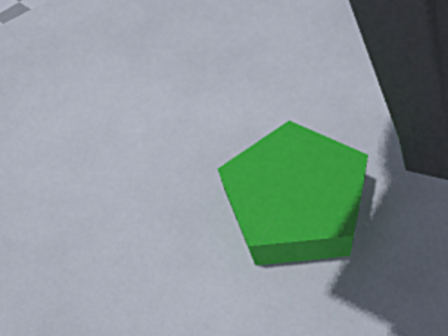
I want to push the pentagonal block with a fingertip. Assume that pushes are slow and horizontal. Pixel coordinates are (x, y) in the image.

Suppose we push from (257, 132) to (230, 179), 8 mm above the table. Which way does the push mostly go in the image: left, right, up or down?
down

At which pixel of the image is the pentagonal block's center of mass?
(296, 193)

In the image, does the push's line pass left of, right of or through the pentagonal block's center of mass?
Left of it

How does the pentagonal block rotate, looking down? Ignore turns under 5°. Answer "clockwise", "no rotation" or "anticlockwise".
anticlockwise
